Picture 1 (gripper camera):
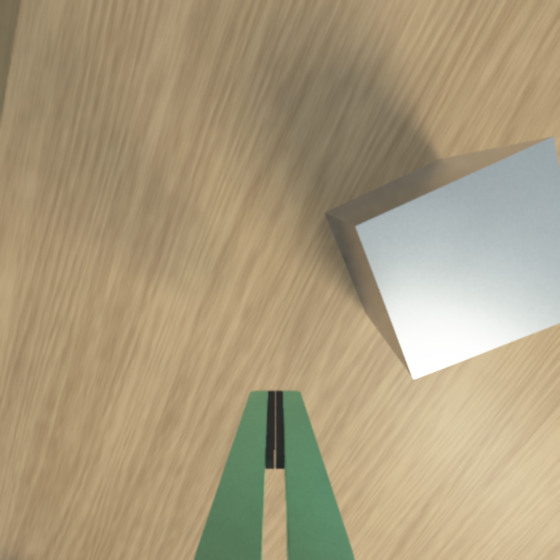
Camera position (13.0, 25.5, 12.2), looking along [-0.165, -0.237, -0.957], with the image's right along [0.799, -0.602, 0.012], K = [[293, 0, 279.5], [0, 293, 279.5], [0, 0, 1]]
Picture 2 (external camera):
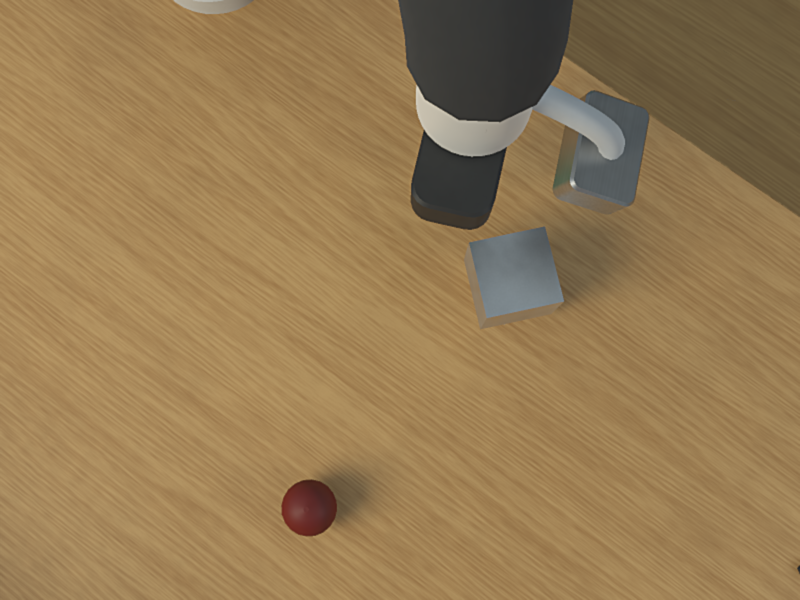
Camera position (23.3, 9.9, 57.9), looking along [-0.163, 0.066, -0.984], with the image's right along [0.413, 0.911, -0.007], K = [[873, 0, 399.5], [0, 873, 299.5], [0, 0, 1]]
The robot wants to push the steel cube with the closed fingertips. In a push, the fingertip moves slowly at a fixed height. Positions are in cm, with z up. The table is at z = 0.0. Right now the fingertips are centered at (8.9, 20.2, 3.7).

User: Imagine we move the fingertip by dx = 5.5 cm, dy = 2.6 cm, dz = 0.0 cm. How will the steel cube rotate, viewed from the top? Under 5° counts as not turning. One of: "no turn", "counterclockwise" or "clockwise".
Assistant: clockwise

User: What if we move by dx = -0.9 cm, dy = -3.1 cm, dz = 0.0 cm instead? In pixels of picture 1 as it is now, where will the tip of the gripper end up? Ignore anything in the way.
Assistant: (305, 461)

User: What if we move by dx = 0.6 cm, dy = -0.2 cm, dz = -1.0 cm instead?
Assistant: (291, 372)

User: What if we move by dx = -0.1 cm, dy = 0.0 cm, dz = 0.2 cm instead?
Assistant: (273, 399)

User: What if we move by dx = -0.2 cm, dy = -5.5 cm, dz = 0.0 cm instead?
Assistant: (356, 492)

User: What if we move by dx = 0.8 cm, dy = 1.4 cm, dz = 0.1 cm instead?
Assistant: (268, 356)
